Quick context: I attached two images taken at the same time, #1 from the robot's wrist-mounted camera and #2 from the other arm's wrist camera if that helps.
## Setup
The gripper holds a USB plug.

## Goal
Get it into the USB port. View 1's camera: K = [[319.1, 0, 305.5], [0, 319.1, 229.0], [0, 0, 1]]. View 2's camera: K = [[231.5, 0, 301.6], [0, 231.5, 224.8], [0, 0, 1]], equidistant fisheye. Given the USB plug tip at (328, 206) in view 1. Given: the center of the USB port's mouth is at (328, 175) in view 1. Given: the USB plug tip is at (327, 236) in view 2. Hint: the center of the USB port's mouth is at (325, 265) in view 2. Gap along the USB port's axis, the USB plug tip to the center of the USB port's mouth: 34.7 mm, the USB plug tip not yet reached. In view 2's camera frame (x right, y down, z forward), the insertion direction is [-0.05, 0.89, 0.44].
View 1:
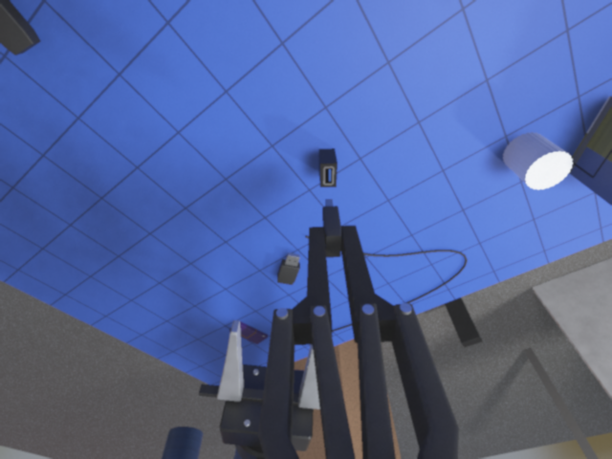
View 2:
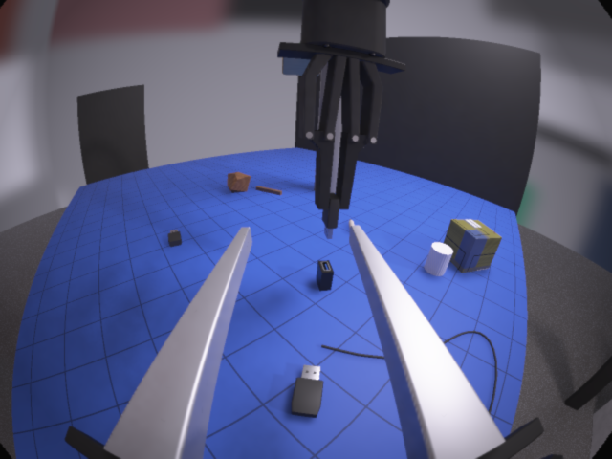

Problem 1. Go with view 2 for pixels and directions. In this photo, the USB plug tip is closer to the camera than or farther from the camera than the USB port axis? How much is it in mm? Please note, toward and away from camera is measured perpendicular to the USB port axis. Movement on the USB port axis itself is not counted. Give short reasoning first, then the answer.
View 2: tip at (327, 236), USB port at (325, 265)
View 1: tip at (328, 206), USB port at (328, 175)
Let g be the gap along the axis, d the offset away from view 2's camera, and s the offset to the right in view 2
s ≈ -1.5 mm
In view 2 it looks 26.6 mm out along the axis: 0.81 g + 0.59 d = 26.6
In view 1 it looks 18.9 mm out along the axis: 0.5 g - 0.78 d + 0.37 s = 18.9
Solving: g = 34.8 mm, d = -2.7 mm
=> closer, 2.7 mm
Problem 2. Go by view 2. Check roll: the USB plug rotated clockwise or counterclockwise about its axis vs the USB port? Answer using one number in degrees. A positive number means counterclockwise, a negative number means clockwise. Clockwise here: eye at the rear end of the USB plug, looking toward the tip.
2
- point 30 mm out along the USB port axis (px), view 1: (331, 199)
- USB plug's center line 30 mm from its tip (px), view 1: (332, 237)
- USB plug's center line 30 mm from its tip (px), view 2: (331, 204)
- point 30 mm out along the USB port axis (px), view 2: (329, 239)
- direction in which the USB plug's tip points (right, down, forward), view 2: [-0.05, 0.89, 0.44]
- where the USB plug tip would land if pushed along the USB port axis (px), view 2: (324, 267)
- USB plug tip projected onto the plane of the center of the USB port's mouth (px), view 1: (325, 178)
